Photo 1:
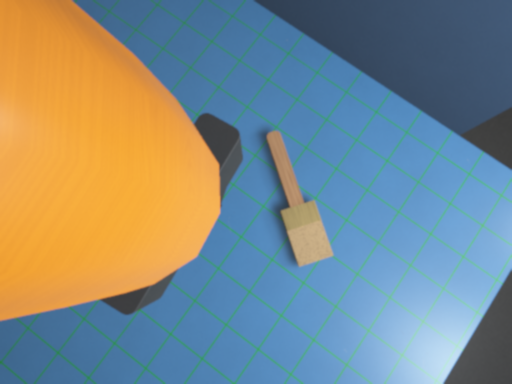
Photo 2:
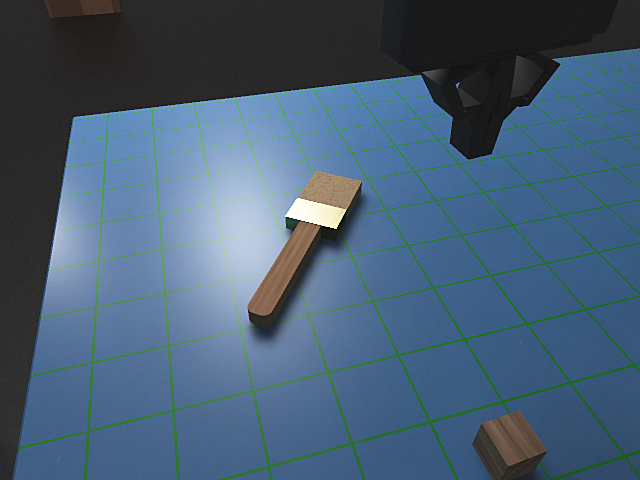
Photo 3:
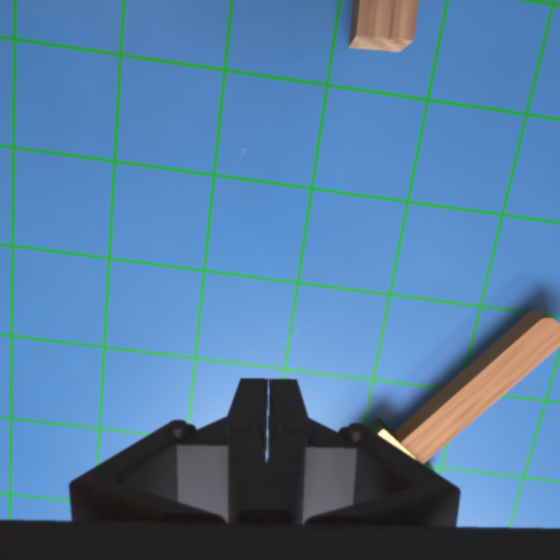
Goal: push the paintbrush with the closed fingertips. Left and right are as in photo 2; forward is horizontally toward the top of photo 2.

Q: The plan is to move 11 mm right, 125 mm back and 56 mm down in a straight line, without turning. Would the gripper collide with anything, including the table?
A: No
